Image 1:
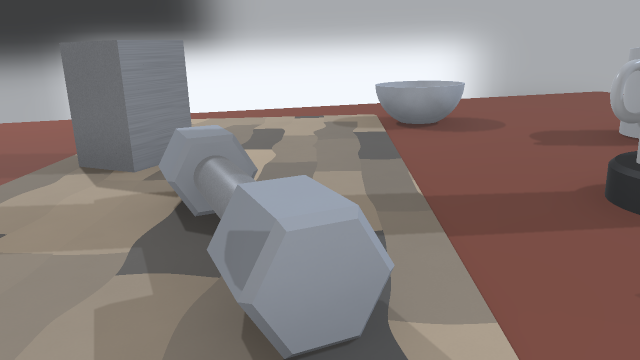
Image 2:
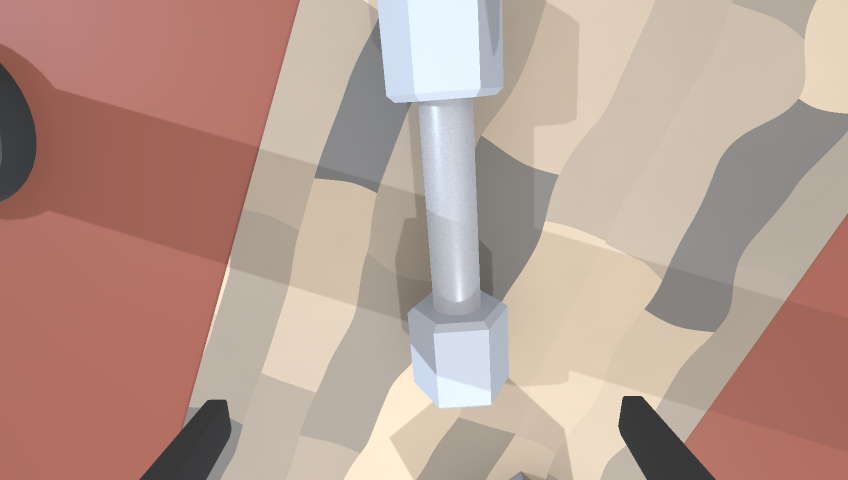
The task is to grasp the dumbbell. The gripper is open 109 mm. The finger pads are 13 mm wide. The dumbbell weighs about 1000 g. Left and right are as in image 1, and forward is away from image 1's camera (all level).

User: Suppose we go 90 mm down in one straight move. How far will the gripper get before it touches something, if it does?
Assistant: All the way
